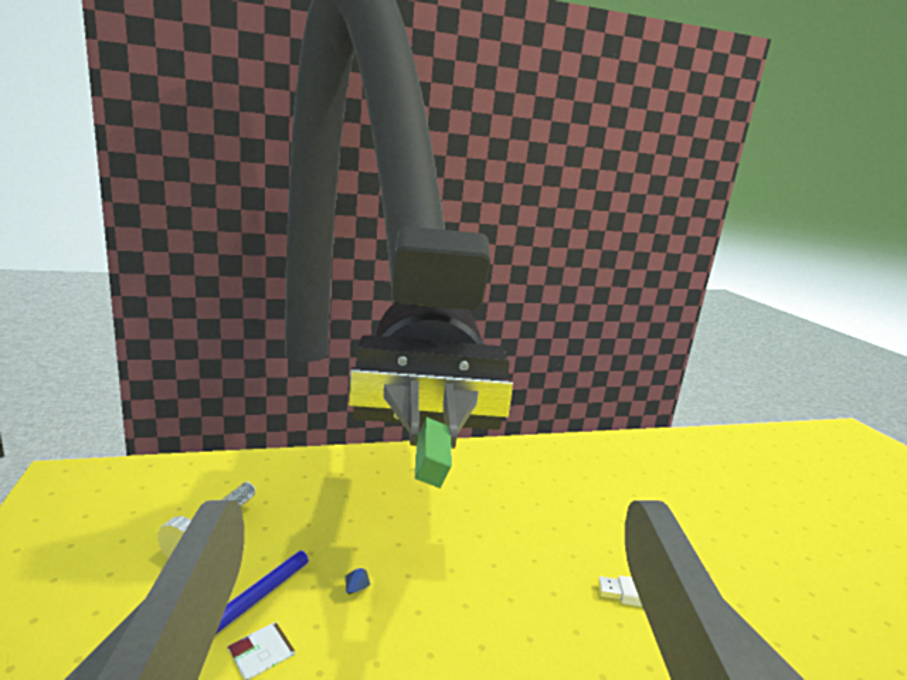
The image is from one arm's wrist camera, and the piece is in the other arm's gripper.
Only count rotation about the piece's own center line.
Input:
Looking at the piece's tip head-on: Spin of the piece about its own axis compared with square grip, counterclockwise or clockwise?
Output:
Clockwise
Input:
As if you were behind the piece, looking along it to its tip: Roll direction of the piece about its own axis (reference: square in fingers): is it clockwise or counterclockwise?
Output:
Counterclockwise
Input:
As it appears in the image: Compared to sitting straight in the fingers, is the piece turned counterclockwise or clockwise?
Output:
Clockwise
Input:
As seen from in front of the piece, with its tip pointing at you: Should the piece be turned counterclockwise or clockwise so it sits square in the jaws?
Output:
Counterclockwise
